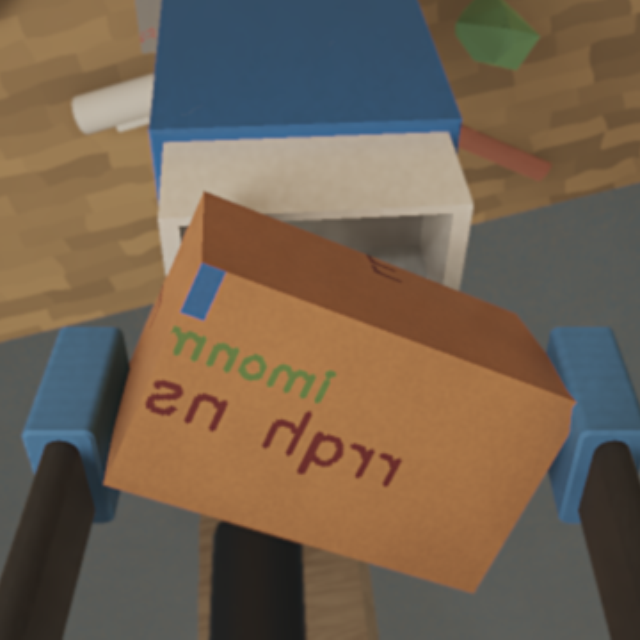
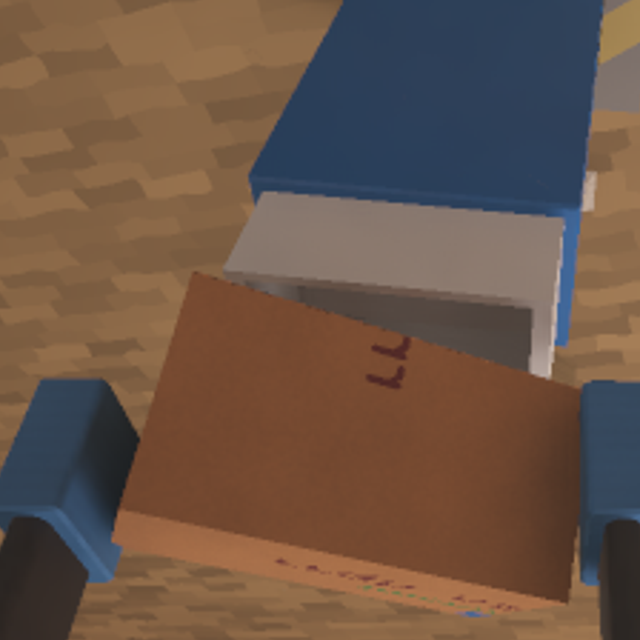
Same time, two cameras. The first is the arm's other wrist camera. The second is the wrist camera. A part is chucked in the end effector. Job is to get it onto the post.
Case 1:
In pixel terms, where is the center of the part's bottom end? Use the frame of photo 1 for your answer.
[324, 342]

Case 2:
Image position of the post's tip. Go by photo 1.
[317, 274]

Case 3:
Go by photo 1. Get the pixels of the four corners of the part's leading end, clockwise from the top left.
[203, 189], [515, 312], [426, 472], [125, 372]

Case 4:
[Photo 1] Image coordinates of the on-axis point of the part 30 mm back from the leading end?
[350, 442]

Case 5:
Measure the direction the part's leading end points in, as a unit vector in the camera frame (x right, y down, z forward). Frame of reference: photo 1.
[-0.13, -0.34, 0.93]

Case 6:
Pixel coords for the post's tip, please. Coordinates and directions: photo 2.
[393, 350]

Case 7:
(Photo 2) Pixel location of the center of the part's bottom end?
[374, 371]

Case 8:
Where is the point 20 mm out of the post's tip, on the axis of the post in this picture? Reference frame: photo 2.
[365, 446]

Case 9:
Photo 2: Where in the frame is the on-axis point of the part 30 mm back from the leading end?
[331, 570]

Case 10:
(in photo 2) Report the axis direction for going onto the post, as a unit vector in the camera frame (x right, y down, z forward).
[0.11, -0.72, 0.68]

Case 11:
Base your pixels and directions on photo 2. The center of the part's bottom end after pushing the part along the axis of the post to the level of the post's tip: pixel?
[388, 324]

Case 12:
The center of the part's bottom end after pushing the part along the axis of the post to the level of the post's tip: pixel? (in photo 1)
[318, 298]

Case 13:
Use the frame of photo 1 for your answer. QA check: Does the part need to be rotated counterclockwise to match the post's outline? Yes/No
Yes

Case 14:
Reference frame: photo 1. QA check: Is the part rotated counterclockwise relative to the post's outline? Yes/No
No

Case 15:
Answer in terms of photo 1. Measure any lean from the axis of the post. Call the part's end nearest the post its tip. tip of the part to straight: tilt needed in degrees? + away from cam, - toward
-21°

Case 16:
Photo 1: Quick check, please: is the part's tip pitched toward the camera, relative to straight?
No

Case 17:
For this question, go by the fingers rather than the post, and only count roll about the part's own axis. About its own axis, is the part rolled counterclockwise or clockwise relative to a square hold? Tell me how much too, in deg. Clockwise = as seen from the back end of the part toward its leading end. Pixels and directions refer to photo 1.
clockwise, 25°

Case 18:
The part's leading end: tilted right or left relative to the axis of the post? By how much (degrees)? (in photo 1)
left, 4°

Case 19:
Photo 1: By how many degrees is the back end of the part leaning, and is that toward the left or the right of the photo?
4°, toward the right.

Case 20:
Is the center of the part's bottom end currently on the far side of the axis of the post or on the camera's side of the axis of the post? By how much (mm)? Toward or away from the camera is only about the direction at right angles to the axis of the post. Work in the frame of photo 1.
far side, 5.9 mm

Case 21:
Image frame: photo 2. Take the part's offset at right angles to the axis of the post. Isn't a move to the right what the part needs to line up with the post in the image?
Yes

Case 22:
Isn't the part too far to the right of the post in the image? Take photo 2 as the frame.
No
